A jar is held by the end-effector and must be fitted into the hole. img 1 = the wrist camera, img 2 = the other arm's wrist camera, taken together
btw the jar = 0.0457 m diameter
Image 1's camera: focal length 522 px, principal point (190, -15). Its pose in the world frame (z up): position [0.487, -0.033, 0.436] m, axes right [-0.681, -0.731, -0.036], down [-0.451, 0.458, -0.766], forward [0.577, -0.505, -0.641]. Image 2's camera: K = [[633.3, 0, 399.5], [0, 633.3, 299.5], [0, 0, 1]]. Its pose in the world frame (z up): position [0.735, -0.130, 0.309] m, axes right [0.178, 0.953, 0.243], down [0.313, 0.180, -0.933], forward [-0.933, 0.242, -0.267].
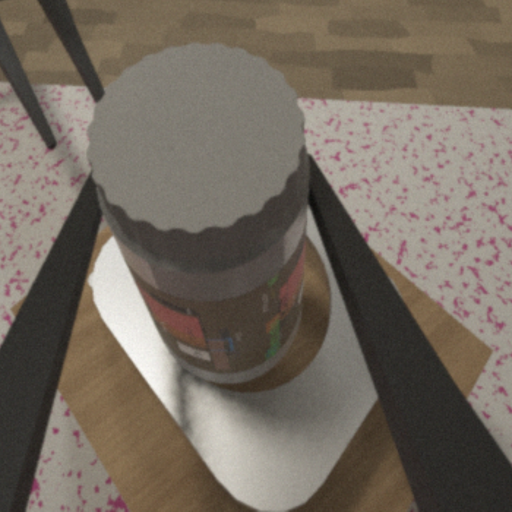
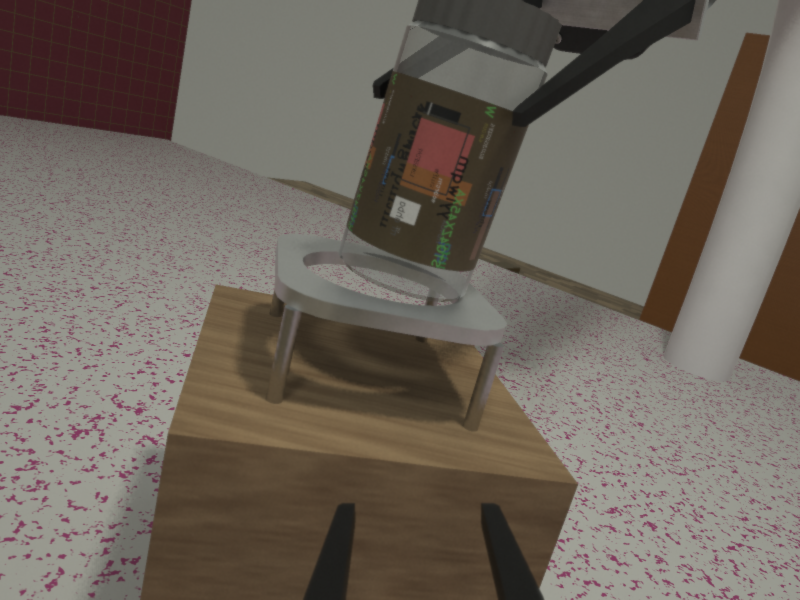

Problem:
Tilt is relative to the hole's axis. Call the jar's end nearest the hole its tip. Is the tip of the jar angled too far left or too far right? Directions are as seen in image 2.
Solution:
Too far left
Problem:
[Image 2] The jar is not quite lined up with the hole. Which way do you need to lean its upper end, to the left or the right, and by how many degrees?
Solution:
To the left, 4°
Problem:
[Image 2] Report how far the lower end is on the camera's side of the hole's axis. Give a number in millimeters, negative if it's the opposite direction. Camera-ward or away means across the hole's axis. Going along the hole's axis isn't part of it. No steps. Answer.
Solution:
-0.4
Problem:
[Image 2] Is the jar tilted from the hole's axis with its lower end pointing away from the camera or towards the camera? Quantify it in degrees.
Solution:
Away, 2°
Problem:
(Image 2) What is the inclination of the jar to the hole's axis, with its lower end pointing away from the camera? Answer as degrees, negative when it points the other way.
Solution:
2
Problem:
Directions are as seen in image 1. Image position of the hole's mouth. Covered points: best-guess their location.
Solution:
(242, 284)
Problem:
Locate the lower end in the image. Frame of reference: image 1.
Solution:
(226, 294)
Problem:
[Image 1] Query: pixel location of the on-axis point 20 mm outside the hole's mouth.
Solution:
(244, 257)
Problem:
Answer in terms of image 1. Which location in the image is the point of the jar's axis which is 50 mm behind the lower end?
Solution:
(211, 217)
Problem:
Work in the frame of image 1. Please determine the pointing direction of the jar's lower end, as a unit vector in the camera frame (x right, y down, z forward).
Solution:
[0.12, 0.76, 0.64]
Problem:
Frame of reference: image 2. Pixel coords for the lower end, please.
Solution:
(400, 275)
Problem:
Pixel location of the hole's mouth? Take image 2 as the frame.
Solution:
(382, 276)
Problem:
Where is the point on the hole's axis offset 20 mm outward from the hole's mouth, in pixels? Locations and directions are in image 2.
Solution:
(396, 220)
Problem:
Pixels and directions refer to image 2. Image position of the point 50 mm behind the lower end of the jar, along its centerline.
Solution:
(449, 132)
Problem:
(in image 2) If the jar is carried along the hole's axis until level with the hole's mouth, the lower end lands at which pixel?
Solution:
(399, 280)
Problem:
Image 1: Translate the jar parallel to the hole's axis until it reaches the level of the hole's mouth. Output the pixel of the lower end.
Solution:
(226, 296)
